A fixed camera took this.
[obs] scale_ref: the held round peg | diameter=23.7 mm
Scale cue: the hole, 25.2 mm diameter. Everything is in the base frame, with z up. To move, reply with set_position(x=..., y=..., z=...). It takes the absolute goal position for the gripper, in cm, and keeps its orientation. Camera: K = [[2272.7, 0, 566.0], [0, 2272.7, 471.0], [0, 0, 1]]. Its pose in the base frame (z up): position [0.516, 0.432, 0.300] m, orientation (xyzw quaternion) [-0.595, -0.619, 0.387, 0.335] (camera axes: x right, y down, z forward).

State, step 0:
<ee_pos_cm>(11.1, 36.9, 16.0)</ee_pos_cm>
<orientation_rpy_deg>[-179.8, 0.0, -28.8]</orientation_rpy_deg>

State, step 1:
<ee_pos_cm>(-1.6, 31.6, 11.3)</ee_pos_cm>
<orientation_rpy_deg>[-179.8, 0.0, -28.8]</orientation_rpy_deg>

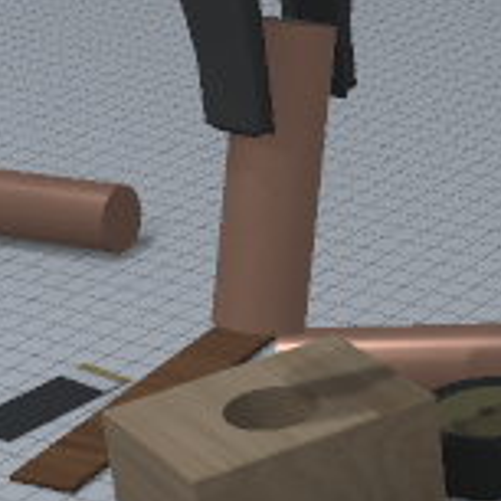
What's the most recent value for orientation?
[-179.8, 0.0, -28.8]
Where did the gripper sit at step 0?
(11.1, 36.9, 16.0)
